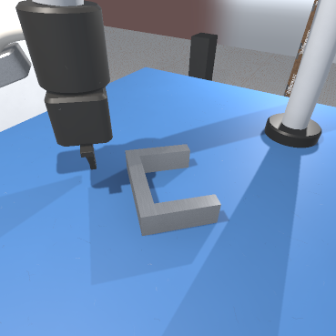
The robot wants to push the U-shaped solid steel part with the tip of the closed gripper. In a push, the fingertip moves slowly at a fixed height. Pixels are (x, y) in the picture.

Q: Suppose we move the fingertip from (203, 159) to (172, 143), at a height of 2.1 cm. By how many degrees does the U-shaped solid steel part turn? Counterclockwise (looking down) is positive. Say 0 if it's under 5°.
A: 11

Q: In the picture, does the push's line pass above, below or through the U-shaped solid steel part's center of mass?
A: Above it

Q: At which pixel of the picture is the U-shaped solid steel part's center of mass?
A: (157, 184)
